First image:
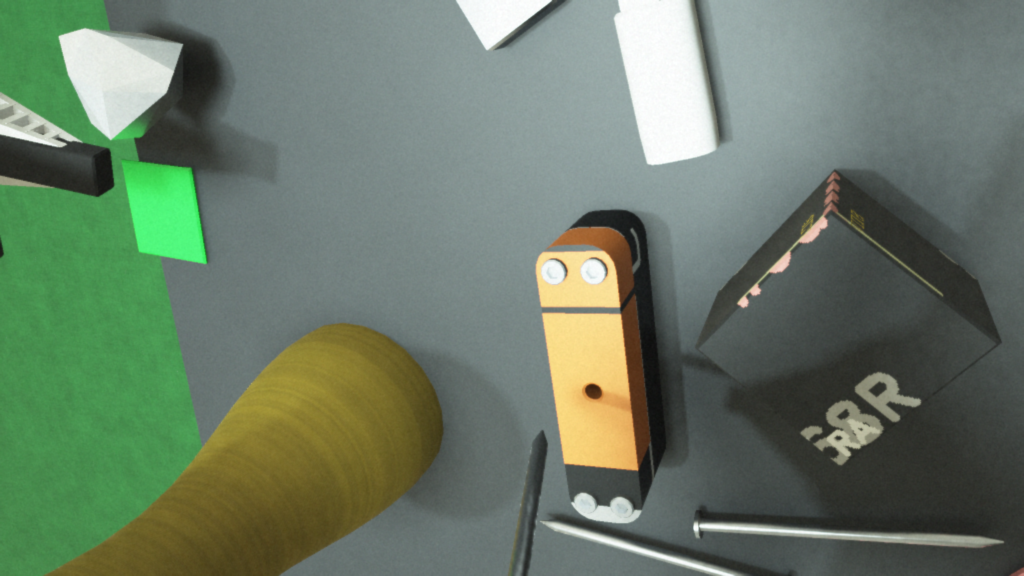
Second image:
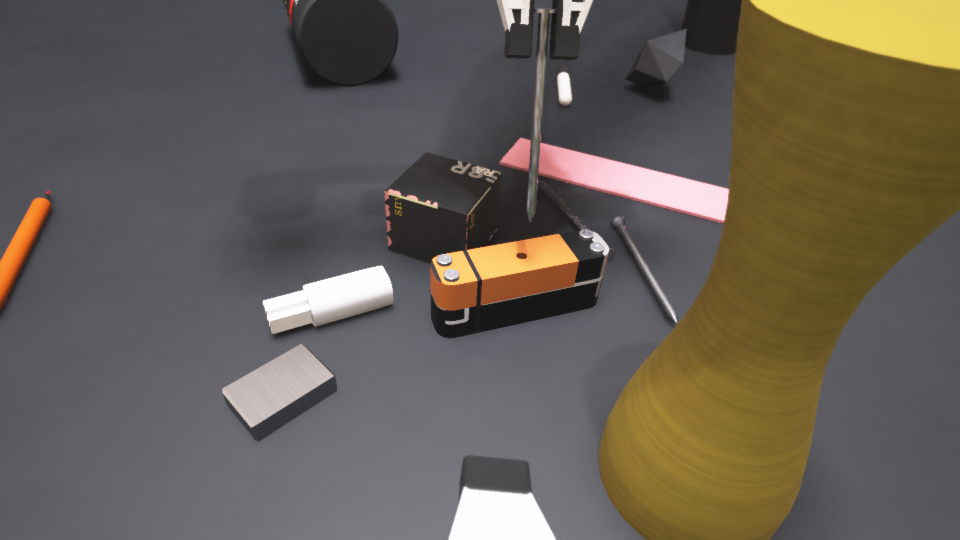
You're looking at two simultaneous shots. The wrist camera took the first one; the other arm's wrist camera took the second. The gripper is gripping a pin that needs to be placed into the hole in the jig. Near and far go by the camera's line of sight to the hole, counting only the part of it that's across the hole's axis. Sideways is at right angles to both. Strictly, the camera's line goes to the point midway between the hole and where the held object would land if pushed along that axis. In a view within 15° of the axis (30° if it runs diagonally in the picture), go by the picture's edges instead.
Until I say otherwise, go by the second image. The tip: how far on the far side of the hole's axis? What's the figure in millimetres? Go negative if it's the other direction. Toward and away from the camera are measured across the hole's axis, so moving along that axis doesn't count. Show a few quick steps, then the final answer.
The second image: tip at [530, 222], hole at [521, 254]
The first image: tip at [542, 430], hole at [592, 392]
Let g be the gap along the axis, d the offset away from the second image's camera, and s the offset to the right in the second image
s ≈ 1.6 mm
In the second image it looks 11.4 mm out along the axis: 0.79 g + 0.62 d = 11.4
In the first image it looks -4.6 mm across the axis (right is positive): 0.99 d + 0.12 s = -4.6
Solving: g = 18.2 mm, d = -4.8 mm
Final answer: -4.8
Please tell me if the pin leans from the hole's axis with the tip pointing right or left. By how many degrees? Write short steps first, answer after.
Tip at [530, 222]
50 mm back along its center line: [540, 71]
If it were straight, that would be at [547, 82]
The difference has a component of 8.6 px left
At about 3.33 px/mm, that's 8.6 / 3.33 = 2.6 mm
Its back end leans asin(2.6 / 50) = 3° that way, so its tip points right
Final answer: Right, 3°
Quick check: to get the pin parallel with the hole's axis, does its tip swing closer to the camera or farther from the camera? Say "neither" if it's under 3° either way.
Farther
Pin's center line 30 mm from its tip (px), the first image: [525, 533]
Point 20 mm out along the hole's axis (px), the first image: [563, 440]
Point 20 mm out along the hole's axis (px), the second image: [527, 210]
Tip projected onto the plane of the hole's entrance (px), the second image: [525, 263]
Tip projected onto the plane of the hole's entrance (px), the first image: [570, 388]
